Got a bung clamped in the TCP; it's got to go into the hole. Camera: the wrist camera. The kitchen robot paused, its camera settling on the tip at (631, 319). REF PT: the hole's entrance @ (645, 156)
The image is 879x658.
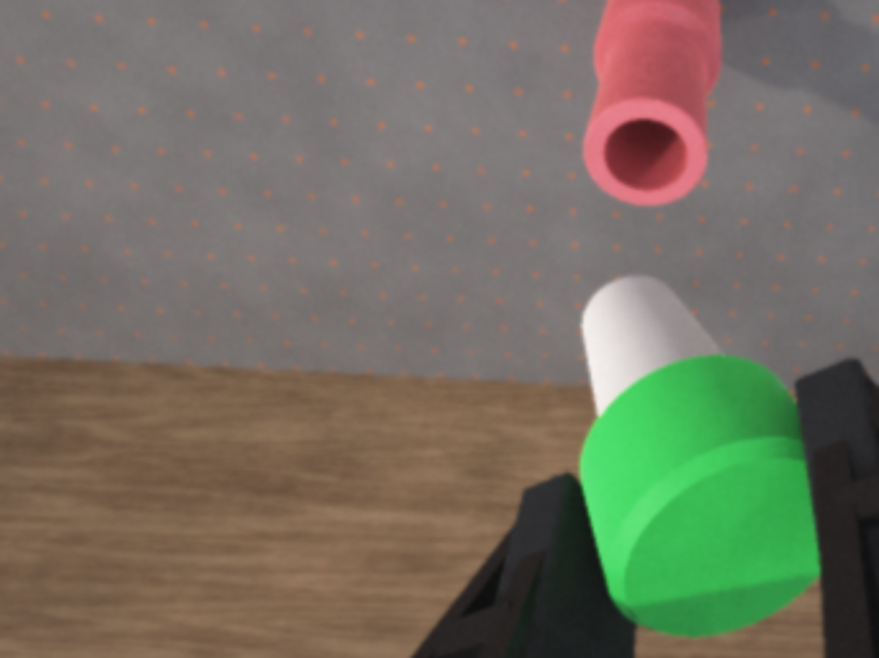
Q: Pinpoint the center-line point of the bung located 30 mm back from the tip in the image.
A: (724, 519)

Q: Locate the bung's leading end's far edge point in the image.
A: (630, 360)

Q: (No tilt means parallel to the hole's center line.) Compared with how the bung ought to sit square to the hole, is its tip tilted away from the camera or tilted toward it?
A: Away from the camera

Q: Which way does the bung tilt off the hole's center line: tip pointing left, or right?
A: left

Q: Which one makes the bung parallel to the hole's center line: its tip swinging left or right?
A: right

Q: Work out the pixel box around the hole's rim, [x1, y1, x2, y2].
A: [603, 118, 688, 191]

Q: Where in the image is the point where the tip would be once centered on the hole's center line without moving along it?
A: (620, 357)

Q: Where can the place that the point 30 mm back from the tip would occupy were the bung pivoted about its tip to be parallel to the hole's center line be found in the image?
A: (601, 583)

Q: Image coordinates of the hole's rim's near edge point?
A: (650, 118)

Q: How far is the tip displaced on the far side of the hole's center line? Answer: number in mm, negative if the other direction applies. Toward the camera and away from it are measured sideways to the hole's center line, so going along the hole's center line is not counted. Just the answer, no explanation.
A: -6.6

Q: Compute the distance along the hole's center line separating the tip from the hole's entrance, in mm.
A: 45.8 mm

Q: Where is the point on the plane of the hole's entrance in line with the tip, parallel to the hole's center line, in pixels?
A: (654, 122)
